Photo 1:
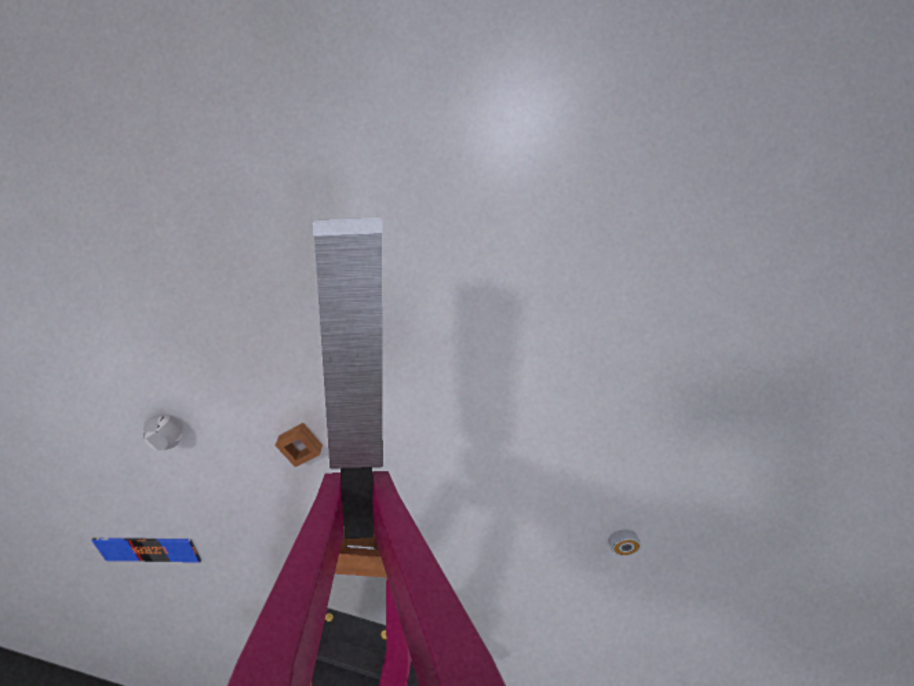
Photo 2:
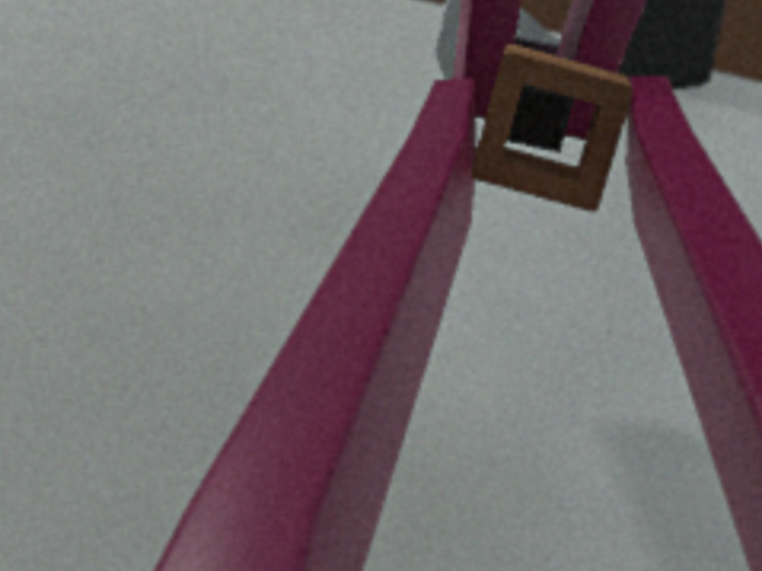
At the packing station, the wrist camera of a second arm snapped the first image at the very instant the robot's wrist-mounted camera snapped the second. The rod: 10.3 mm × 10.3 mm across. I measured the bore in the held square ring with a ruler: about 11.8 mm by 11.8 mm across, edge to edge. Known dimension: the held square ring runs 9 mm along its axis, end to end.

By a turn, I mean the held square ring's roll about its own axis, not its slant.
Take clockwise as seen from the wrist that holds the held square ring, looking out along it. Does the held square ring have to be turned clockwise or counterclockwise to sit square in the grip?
Counterclockwise
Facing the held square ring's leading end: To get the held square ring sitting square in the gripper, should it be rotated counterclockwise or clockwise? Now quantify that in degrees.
Clockwise, 16°
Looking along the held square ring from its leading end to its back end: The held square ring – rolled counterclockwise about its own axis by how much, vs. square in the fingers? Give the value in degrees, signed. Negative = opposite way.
16
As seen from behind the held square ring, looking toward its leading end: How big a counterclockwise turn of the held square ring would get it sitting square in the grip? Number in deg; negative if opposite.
16
